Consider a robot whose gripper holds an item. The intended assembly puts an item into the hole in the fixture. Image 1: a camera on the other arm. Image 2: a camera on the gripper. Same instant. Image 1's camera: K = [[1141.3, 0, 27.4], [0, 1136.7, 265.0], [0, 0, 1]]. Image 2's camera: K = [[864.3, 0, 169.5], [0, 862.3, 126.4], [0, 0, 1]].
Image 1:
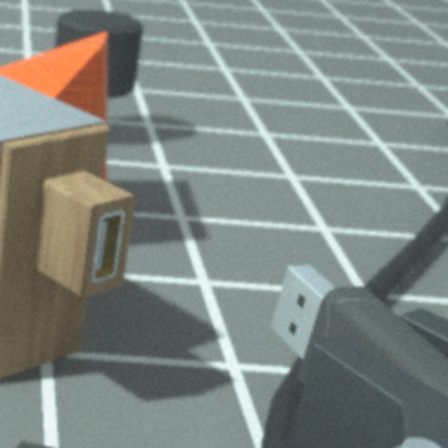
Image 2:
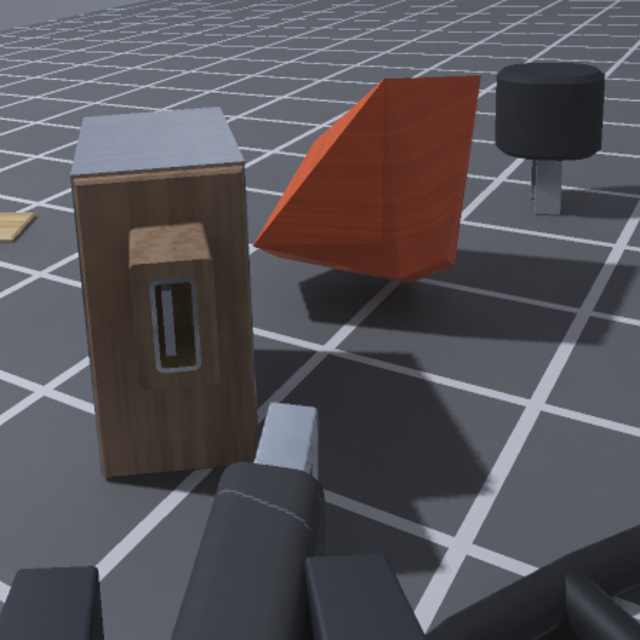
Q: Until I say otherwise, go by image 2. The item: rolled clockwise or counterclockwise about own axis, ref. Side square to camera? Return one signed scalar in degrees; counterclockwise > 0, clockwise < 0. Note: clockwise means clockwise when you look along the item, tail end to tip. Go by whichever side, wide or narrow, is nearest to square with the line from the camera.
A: 10
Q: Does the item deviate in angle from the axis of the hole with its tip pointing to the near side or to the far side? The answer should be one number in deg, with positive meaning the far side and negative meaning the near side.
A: -2
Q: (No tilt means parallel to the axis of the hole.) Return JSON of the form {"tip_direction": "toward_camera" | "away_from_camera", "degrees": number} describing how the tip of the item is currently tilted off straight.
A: {"tip_direction": "toward_camera", "degrees": 2}
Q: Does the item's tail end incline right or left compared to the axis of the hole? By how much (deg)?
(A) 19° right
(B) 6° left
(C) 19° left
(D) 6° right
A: C
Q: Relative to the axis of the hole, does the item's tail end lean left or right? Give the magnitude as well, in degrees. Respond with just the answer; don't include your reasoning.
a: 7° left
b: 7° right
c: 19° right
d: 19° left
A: d
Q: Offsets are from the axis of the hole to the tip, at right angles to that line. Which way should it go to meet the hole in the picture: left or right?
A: Left
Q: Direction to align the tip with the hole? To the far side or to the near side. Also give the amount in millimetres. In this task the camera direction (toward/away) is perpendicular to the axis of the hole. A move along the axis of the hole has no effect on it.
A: 1.4 mm to the far side
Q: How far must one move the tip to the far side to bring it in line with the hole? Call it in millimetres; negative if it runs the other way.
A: 1.4
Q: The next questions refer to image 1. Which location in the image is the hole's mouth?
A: [107, 246]
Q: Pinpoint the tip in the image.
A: [289, 296]
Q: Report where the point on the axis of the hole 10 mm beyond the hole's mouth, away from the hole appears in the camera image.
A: [146, 267]
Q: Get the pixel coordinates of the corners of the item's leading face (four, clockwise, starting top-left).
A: [287, 265], [310, 264], [291, 325], [269, 327]
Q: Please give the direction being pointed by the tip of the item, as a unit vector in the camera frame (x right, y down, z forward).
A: [-0.35, -0.49, 0.80]
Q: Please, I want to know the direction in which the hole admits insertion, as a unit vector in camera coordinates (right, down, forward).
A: [-0.63, -0.39, 0.67]
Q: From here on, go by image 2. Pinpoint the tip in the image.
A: [294, 456]
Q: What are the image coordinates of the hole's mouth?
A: [175, 325]
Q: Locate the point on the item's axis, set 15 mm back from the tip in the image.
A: [268, 580]
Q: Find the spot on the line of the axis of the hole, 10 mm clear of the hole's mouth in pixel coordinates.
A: [179, 363]
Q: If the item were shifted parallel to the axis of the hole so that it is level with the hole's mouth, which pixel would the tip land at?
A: [248, 301]
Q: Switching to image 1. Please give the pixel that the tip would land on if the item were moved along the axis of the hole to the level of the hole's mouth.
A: [147, 223]
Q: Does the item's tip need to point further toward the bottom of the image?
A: Yes
